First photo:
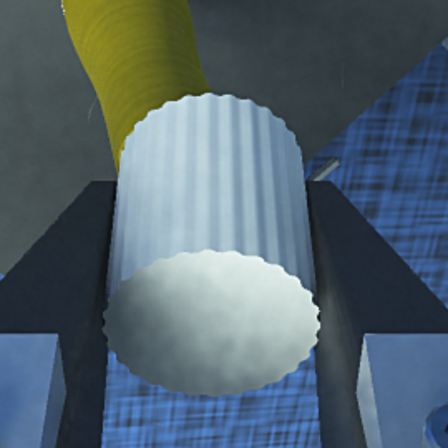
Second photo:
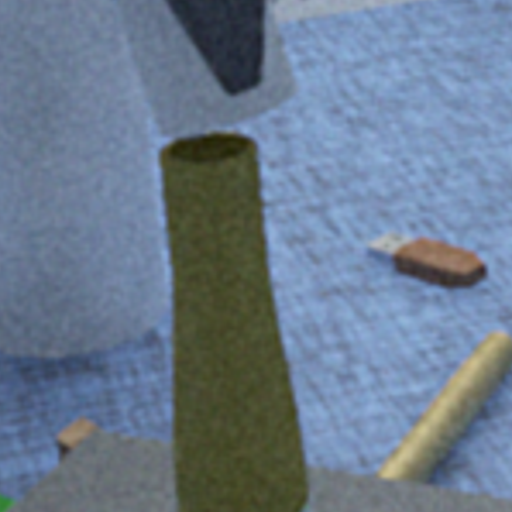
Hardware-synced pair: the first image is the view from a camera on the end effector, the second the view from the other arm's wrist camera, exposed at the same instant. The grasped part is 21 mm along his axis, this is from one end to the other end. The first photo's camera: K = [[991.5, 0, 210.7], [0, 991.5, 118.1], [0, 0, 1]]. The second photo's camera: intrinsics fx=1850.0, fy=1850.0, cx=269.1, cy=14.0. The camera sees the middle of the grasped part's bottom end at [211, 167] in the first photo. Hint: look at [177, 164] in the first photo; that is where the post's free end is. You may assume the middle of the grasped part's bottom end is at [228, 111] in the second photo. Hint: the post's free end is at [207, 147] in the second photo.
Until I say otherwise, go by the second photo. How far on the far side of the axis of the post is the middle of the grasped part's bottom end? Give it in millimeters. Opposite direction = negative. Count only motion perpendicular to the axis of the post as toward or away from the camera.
-1.8
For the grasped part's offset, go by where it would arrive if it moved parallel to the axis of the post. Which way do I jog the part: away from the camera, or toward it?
away
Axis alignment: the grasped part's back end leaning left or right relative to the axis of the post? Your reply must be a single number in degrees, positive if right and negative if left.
-12
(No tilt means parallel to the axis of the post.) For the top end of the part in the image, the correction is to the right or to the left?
right
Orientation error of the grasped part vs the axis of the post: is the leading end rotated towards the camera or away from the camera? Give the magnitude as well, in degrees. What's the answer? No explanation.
towards, 8°
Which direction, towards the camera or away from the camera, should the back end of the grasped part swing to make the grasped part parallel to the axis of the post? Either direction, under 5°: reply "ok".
towards
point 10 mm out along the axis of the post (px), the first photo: [194, 216]
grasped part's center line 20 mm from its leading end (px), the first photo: [211, 321]
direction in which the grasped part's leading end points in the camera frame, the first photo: [0.00, -0.60, 0.80]
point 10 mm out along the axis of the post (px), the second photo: [200, 70]
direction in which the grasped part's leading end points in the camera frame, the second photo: [0.30, 0.94, 0.15]
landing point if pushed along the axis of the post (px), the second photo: [232, 149]
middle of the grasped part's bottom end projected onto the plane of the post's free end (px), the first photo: [201, 142]
